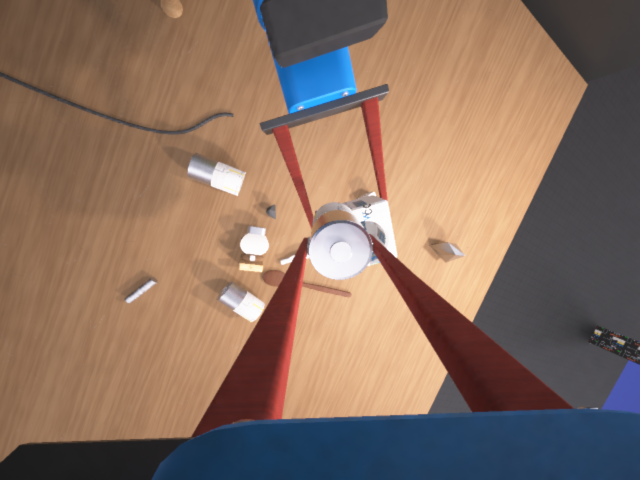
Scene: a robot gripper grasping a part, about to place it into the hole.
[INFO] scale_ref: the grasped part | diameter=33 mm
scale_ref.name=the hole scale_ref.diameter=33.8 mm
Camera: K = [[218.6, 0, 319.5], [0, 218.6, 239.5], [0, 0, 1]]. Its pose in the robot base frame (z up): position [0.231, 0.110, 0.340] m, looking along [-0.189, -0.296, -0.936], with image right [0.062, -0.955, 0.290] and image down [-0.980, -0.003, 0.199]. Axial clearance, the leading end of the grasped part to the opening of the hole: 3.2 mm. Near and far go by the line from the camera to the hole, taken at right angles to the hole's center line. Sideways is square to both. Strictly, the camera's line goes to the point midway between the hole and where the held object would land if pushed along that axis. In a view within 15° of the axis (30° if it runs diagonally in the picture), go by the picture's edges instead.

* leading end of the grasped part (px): [334, 223]
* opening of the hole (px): [365, 241]
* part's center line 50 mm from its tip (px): [339, 244]
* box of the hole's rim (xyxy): [345, 221, 386, 260]
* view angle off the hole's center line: 22°
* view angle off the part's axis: 14°
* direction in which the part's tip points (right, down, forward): [0.00, -0.31, 0.95]
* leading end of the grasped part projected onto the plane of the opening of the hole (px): [333, 222]
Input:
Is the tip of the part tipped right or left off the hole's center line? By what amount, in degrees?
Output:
right, 1°
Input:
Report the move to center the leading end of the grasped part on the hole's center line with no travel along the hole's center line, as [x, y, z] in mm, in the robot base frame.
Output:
[-13.9, -27.0, 5.7]
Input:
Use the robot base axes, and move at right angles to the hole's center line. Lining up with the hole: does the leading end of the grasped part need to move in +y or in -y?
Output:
-y
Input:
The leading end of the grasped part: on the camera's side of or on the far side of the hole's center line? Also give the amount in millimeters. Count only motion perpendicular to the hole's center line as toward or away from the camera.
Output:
camera's side, 26.8 mm
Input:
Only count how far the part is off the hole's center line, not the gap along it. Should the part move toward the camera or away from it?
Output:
away
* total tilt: 1°
